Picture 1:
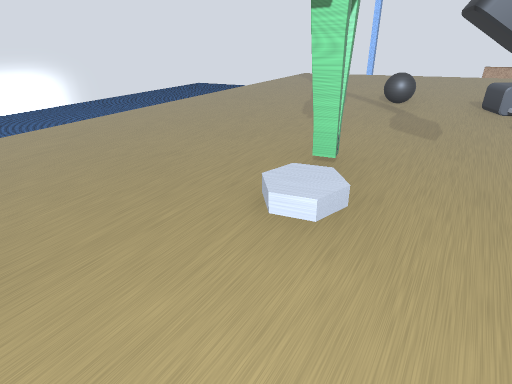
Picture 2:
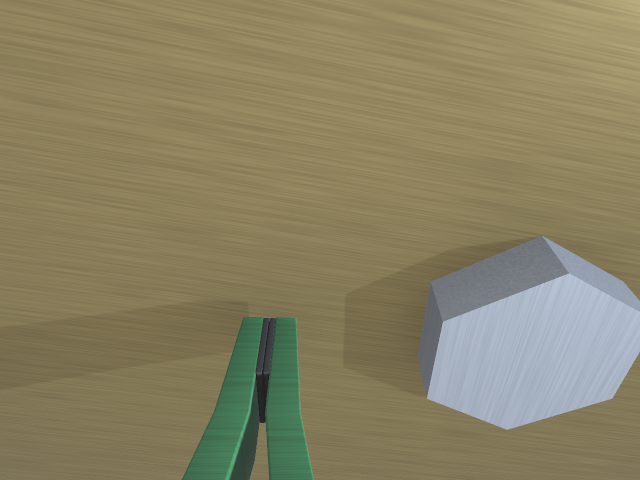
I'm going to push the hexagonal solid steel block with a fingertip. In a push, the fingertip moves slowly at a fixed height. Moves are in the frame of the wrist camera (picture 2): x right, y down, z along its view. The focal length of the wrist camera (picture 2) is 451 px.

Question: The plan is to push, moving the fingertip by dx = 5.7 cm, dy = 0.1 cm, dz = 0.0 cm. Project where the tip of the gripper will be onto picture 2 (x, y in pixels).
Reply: (500, 345)

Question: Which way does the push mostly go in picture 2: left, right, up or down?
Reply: right

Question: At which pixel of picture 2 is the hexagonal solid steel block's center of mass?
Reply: (523, 341)

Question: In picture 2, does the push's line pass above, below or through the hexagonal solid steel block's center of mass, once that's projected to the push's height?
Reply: Through it

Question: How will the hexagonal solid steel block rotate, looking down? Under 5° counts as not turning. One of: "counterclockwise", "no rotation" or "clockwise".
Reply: no rotation

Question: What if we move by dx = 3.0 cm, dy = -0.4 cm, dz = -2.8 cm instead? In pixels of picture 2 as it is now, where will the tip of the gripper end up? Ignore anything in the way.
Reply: (419, 354)
